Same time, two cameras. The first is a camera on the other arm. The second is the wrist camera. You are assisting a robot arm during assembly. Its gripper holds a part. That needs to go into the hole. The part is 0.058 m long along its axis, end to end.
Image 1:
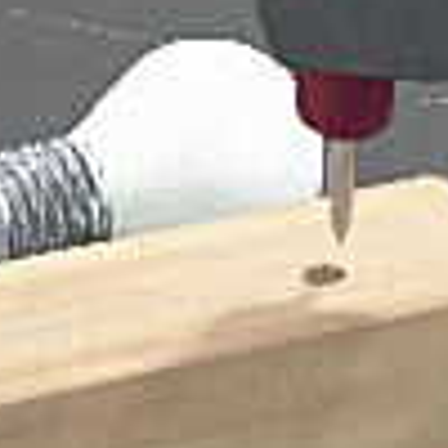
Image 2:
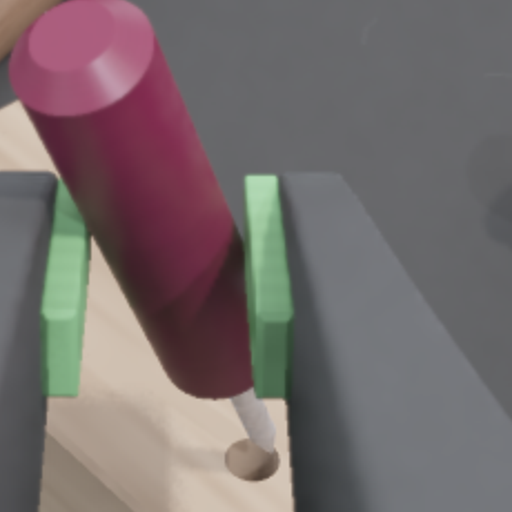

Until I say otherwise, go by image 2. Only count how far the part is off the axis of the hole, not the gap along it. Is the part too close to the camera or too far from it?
Too close

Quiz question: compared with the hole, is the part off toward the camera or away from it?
Toward it

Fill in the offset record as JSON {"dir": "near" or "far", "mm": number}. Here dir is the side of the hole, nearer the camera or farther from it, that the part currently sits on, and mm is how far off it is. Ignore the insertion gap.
{"dir": "near", "mm": 1.5}

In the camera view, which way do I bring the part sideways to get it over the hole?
To the left

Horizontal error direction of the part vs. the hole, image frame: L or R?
R

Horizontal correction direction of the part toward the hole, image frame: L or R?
L

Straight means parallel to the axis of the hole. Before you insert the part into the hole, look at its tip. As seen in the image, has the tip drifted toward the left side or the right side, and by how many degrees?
The right side, 14 degrees

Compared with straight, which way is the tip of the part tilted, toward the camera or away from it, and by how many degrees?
Away from the camera, 15°

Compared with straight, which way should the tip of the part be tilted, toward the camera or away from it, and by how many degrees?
Toward the camera, 15°
